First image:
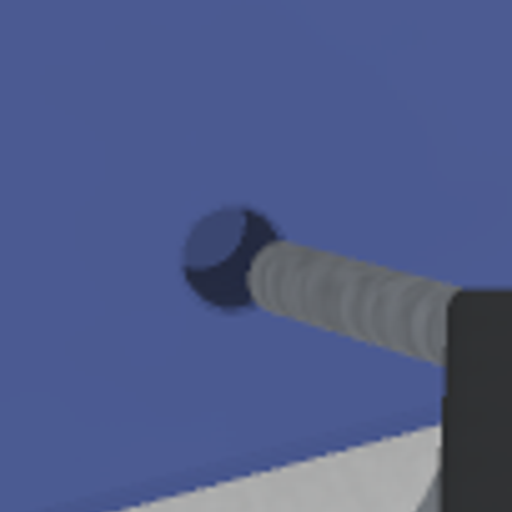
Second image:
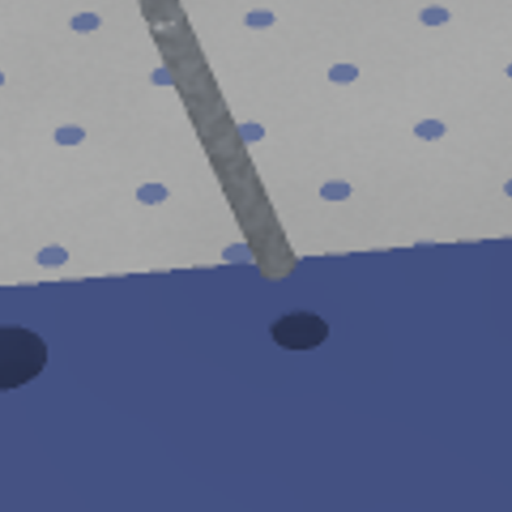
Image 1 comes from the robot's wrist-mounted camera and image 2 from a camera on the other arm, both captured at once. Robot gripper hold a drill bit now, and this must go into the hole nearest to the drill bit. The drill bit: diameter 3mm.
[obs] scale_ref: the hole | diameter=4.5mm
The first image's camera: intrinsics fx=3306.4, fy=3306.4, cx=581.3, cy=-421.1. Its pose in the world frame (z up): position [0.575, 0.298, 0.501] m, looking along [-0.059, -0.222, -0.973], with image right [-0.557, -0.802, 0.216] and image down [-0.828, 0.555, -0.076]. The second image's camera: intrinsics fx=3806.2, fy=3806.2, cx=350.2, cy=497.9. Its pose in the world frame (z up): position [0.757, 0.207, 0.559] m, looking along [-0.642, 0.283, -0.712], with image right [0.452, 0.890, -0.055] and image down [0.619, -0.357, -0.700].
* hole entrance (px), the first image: (232, 258)
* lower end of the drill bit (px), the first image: (278, 276)
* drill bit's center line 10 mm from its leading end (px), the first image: (375, 304)
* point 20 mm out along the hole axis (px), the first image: (291, 322)
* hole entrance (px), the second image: (300, 328)
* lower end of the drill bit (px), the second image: (279, 269)
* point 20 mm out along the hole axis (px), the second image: (283, 137)
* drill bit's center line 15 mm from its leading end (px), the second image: (215, 126)
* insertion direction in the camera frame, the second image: [0.05, 0.70, 0.71]
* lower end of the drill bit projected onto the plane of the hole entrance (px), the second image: (285, 327)
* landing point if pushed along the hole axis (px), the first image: (260, 258)
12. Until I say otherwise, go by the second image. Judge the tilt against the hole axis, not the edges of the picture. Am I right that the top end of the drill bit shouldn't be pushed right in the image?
No
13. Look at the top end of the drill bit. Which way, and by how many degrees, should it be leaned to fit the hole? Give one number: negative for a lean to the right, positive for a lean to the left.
-15°
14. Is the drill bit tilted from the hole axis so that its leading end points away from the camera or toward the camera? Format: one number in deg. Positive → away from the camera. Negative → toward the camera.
-3
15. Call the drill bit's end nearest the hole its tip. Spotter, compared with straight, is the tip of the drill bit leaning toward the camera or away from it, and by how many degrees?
Toward the camera, 3°
